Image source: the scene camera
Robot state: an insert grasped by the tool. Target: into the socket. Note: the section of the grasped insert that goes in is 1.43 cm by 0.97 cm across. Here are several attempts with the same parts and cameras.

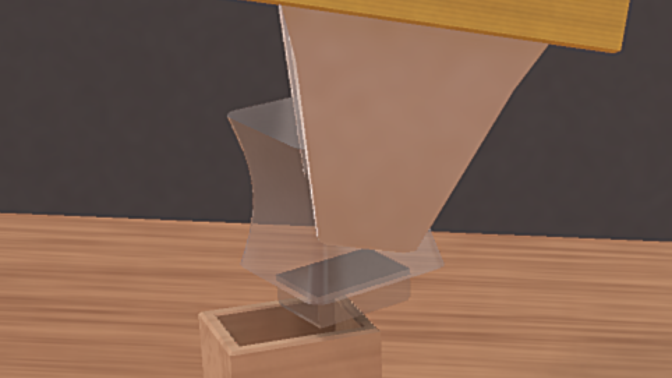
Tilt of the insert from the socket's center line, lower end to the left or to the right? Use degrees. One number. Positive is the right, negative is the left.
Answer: 1
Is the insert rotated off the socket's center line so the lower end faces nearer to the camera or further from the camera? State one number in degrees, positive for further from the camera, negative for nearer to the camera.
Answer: 2
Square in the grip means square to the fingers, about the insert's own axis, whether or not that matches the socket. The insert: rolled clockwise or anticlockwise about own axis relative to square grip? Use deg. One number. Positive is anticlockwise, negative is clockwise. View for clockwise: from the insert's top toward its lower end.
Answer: 29
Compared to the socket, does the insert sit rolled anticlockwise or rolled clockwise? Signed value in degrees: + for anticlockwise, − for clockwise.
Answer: 15
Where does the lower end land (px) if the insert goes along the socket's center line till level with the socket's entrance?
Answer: [345, 319]
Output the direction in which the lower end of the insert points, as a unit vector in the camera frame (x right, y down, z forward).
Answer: [-0.01, 0.90, 0.43]
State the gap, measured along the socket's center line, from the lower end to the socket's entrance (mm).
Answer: 2.3

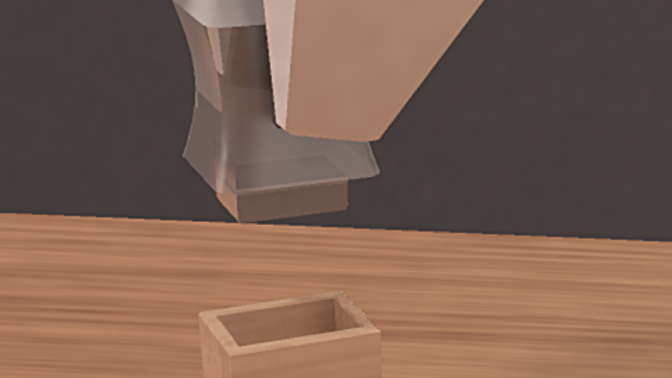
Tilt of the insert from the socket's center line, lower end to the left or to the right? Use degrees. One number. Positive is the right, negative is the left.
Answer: 0
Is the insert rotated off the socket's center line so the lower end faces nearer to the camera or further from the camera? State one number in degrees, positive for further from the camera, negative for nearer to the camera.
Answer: 0
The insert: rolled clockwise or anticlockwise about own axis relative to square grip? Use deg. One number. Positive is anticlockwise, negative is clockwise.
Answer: 0
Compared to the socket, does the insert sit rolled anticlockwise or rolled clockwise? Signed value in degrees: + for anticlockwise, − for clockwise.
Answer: 0
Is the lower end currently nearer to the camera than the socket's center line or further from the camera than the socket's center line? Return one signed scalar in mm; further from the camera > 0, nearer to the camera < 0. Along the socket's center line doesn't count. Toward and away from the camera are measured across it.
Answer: 0.0
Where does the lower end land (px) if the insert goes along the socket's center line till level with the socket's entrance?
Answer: [288, 320]
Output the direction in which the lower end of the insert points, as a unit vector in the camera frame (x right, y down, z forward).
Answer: [-0.03, 0.92, 0.39]
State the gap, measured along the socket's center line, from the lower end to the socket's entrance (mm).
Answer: 15.9

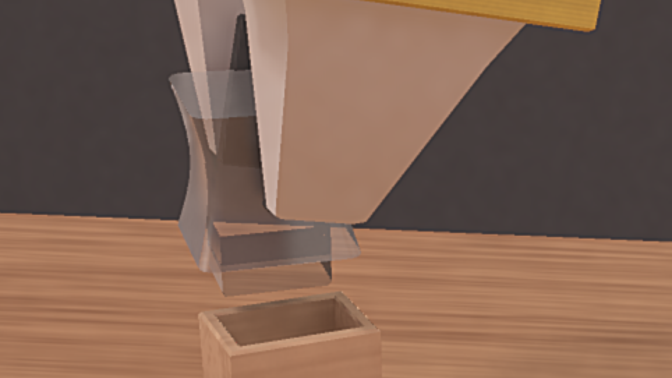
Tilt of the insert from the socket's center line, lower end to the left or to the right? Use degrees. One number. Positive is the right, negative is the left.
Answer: -1
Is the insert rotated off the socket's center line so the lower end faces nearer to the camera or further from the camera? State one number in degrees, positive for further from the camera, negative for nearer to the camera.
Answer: 3
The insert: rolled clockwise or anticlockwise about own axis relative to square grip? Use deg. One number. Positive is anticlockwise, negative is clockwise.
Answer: -4
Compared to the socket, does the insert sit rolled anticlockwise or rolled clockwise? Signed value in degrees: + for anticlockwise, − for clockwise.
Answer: -4
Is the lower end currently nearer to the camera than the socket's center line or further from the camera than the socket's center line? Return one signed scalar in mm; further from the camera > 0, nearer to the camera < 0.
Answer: 4.7
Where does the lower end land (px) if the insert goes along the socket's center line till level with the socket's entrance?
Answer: [271, 307]
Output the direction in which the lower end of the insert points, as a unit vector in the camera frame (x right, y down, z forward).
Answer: [-0.05, 0.90, 0.43]
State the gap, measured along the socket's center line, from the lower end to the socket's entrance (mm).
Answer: 4.3
